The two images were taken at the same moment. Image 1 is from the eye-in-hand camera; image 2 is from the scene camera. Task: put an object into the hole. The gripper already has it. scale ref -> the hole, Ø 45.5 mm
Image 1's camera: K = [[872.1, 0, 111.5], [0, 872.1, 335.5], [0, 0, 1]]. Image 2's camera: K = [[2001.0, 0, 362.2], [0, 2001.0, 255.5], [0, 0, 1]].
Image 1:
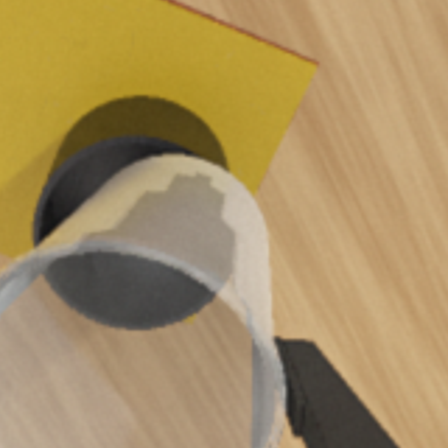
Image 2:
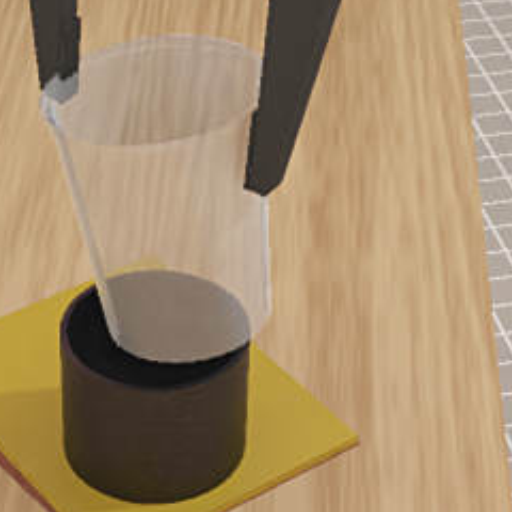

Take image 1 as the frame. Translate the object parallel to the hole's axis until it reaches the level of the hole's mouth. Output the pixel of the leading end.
(175, 231)
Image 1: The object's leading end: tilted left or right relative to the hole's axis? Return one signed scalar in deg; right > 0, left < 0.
9
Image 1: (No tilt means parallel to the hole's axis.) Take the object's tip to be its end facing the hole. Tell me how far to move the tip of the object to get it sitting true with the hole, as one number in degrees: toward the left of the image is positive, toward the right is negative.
9°
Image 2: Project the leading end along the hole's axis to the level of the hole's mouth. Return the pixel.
(189, 337)
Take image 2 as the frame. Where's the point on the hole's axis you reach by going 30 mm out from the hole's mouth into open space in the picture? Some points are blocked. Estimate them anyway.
(155, 235)
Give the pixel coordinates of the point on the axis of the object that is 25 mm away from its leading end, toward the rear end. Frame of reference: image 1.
(156, 292)
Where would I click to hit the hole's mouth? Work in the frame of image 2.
(155, 328)
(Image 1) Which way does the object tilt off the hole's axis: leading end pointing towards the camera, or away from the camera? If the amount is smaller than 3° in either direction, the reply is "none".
none
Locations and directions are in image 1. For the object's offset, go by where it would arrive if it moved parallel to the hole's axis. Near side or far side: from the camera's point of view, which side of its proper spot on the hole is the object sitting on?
Near side
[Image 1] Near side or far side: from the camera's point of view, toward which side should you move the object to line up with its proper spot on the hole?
Far side
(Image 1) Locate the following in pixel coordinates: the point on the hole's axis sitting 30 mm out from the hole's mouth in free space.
(130, 293)
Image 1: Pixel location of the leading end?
(175, 245)
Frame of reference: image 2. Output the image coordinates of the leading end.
(189, 313)
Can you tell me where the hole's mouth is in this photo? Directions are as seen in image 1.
(135, 238)
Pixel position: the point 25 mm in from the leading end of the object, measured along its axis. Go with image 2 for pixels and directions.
(177, 230)
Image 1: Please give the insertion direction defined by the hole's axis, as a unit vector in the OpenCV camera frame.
[0.06, -0.47, 0.88]
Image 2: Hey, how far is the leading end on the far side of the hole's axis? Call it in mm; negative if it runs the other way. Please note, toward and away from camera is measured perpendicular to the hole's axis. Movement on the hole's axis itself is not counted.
-3.5
